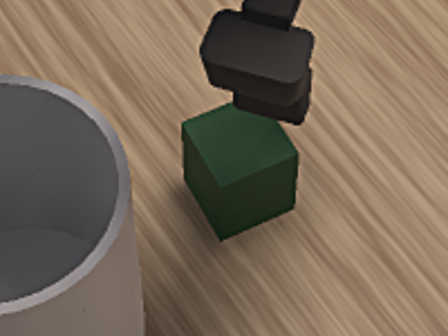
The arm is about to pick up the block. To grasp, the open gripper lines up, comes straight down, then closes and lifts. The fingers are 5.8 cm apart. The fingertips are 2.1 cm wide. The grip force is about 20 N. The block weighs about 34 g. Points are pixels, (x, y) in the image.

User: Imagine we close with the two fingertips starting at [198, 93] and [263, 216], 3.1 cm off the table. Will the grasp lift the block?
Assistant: Yes.
